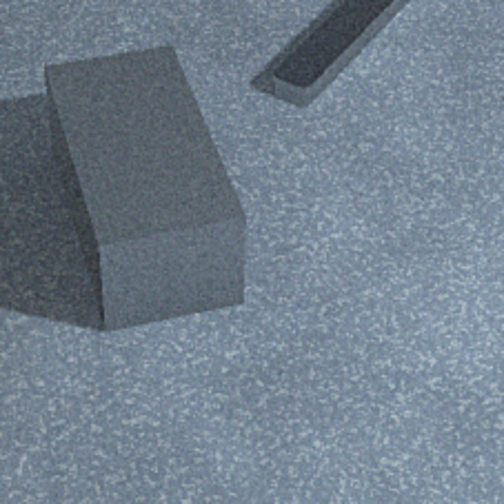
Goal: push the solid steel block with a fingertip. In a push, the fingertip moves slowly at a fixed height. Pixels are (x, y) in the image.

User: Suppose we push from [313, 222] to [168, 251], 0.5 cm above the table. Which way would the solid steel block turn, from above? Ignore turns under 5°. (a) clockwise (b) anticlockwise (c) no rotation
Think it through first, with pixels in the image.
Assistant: In the image, it goes mostly left.
The center of mass is at [140, 181]. Projected to the push's height, it's at [142, 214].
The push's line passes below the center of mass.
Pushing left, below the center of mass, turns it clockwise.
Answer: a
